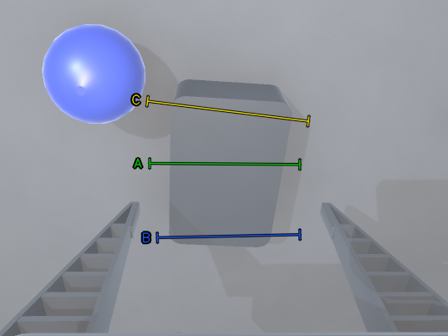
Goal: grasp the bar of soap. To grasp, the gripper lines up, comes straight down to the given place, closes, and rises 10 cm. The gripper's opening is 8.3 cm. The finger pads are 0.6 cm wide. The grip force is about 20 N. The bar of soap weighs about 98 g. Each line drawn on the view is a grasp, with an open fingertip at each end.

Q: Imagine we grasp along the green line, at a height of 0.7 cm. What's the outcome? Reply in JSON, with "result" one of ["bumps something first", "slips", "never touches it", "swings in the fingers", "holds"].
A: {"result": "holds"}
